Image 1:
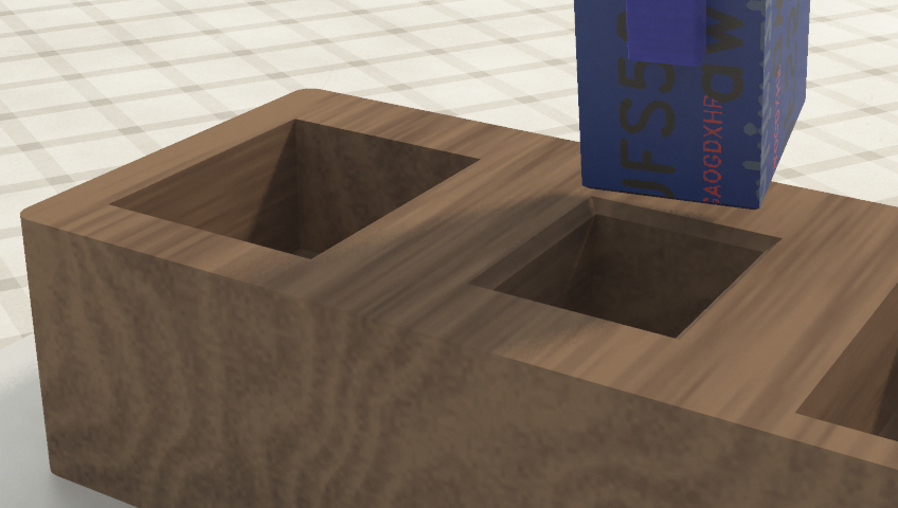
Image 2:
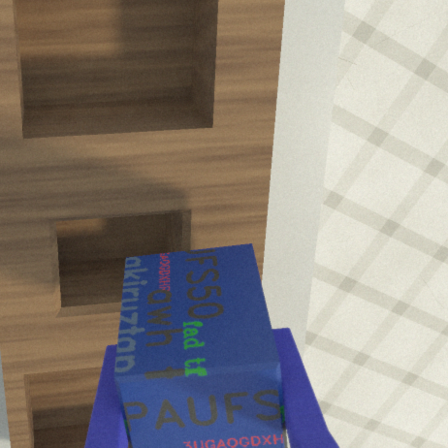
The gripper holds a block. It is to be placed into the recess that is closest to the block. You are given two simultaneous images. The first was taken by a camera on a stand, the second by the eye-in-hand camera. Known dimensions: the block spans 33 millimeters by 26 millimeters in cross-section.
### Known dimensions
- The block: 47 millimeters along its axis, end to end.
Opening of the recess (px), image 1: [630, 260]
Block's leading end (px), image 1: [697, 146]
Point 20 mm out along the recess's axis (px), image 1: [638, 130]
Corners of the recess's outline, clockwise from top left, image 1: [486, 281], [596, 202], [765, 240], [671, 330]
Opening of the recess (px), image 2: [121, 264]
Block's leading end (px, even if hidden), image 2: [194, 289]
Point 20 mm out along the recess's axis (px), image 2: [131, 306]
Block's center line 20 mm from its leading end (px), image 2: [197, 338]
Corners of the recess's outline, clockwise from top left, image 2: [56, 225], [184, 215], [182, 300], [61, 311]
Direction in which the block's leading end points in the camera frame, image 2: [0.05, -0.40, 0.92]
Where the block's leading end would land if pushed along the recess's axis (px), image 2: [184, 265]
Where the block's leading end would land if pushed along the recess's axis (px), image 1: [691, 222]

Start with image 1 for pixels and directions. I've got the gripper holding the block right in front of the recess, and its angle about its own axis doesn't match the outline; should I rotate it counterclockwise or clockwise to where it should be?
Rotate it 9° clockwise.

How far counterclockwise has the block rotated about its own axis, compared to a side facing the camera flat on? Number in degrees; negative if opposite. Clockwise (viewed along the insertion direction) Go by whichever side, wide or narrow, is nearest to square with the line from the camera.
-14

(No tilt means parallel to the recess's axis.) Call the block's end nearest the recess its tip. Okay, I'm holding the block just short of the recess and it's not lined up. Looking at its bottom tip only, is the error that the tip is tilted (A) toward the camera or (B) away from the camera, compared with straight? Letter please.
B

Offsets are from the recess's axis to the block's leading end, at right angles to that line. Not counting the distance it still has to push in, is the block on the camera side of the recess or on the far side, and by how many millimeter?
On the far side, 16 mm.

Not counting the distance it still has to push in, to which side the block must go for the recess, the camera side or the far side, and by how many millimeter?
To the camera side, 16 mm.

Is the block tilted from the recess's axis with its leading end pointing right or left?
Right

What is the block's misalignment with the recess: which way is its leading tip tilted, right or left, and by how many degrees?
Right, 4 degrees

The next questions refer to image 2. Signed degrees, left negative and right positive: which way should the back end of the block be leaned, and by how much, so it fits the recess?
+10°

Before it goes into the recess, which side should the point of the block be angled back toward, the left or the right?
It should be angled back toward the left.
